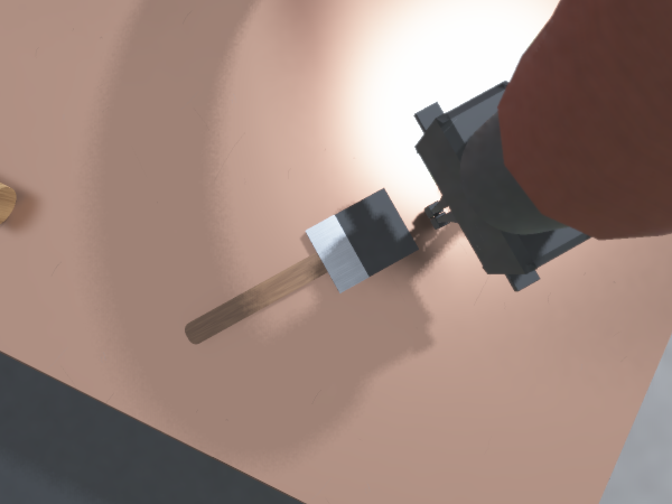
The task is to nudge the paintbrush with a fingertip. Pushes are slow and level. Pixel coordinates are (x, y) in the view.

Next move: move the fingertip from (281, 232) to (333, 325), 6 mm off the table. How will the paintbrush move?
It slides, and turns counterclockwise by about 45° (seen from above).
